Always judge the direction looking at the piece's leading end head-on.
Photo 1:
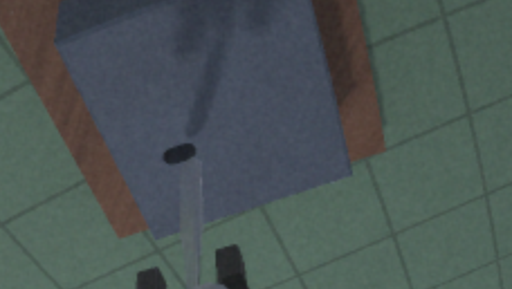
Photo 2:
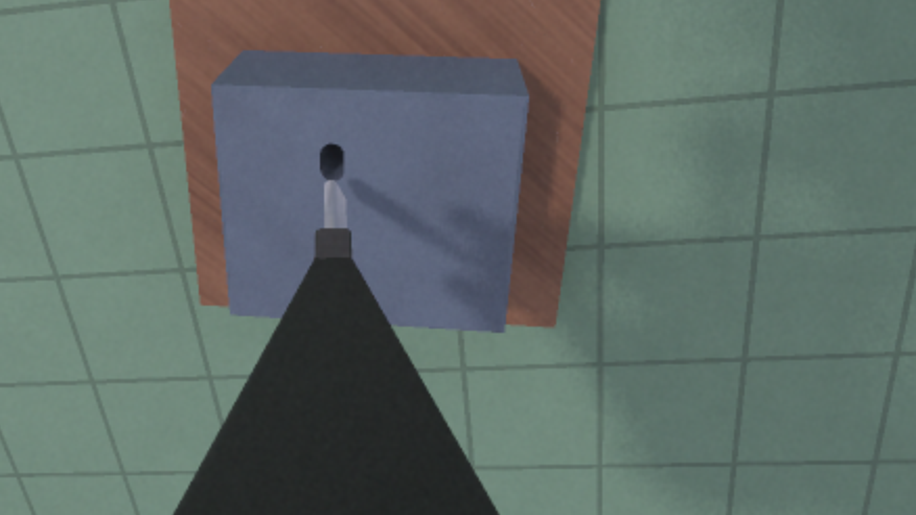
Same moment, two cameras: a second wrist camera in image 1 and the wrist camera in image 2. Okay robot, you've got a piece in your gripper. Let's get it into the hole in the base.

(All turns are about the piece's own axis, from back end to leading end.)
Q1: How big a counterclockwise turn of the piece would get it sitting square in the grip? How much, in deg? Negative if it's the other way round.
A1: 28
